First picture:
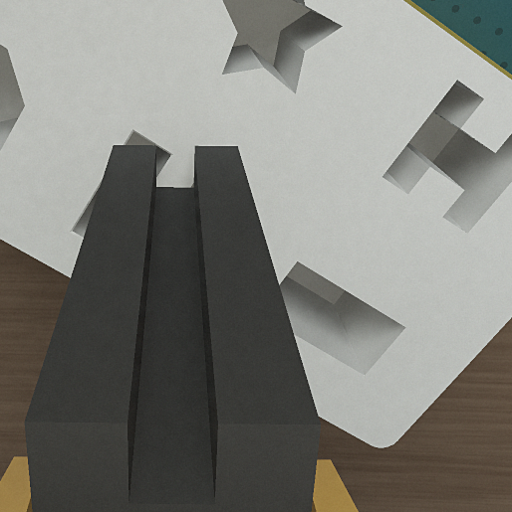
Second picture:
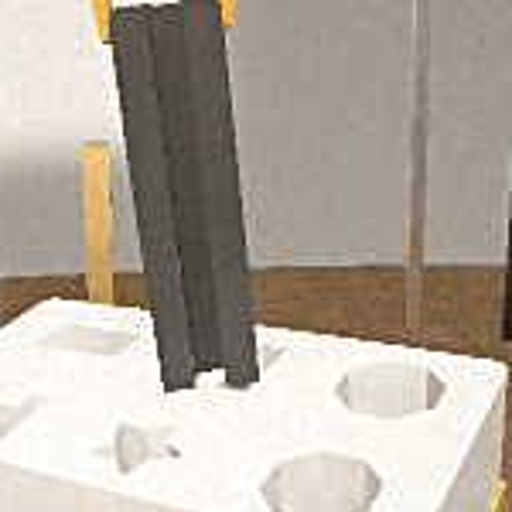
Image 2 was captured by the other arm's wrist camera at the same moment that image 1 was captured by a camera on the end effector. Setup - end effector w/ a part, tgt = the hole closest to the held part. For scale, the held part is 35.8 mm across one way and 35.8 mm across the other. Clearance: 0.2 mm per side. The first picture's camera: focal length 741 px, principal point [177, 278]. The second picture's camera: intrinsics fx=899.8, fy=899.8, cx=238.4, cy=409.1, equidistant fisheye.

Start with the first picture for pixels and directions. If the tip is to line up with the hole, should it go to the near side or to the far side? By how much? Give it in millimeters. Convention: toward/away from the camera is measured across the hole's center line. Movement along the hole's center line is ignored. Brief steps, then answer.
The first picture: tip at [174, 204], hole at [154, 214]
The second picture: tip at [209, 364], hole at [225, 361]
Let g be the gap along the axis, d the offset away from the first picture's camera, and s the offset to the right in the first picture
s ≈ 6.1 mm
In the first picture it looks -3.3 mm out along the axis: 0.33 g + 0.94 d - 0.04 s = -3.3
In the second picture it looks -0.4 mm out along the axis: 0.89 g + 0.46 d + 0.02 s = -0.4
Solving: g = 1.3 mm, d = -3.7 mm
Final answer: 3.7 mm to the far side

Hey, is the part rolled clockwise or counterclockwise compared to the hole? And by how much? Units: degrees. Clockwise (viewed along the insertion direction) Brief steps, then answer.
Across its tip, its midline runs from [114, 204] to [235, 205]
Matched to the hole, that would run from [123, 173] to [224, 235]
So it's rolled about 32° counterclockwise
Final answer: 32 degrees counterclockwise
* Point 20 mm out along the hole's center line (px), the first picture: [151, 238]
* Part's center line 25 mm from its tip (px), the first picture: [174, 234]
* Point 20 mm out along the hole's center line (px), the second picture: [220, 314]
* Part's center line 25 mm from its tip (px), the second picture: [202, 305]
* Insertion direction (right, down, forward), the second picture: [0.10, 0.85, 0.51]
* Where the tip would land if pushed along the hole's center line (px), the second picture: [210, 367]
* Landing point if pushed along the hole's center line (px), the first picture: [174, 203]

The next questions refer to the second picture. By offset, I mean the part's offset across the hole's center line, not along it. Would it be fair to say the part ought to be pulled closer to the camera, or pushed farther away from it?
pushed
